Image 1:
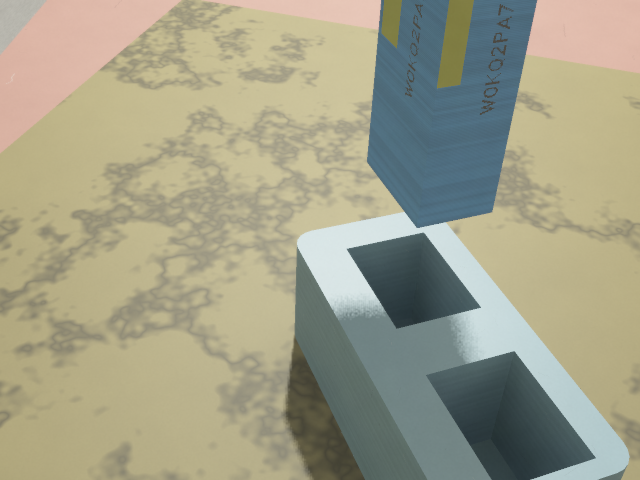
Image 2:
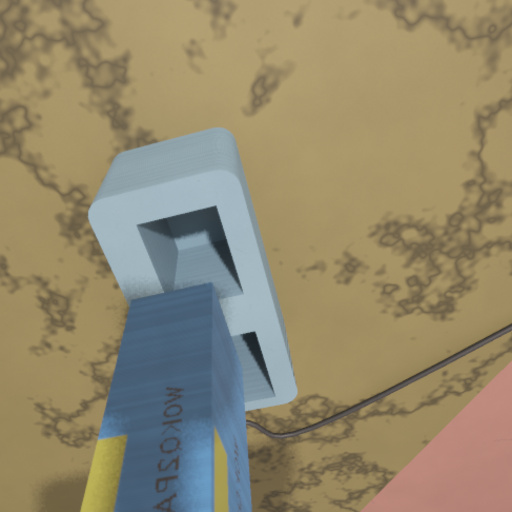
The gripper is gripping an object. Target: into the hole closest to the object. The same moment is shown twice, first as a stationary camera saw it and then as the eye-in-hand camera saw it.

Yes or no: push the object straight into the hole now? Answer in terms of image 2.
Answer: Yes. It's lined up and straight, so slide it straight in.
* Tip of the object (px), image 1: (426, 188)
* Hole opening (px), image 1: (411, 277)
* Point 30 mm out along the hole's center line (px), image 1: (421, 204)
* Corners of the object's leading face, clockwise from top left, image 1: (369, 164), (435, 152), (488, 213), (417, 228)
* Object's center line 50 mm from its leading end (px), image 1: (449, 33)
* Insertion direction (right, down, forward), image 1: [-0.04, 0.78, 0.62]
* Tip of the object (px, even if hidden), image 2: (189, 333)
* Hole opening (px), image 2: (192, 261)
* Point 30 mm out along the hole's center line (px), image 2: (188, 316)
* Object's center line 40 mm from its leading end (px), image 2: (181, 459)
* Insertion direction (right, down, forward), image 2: [0.00, -0.47, 0.88]
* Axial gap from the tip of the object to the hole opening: 36.7 mm
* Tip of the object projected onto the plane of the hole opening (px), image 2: (193, 263)
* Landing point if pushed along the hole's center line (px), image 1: (413, 279)
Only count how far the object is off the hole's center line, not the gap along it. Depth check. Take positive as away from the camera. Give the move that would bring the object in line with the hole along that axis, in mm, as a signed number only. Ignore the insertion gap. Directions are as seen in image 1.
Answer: +0.8
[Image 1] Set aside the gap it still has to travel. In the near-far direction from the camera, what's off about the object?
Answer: It's too near the camera.
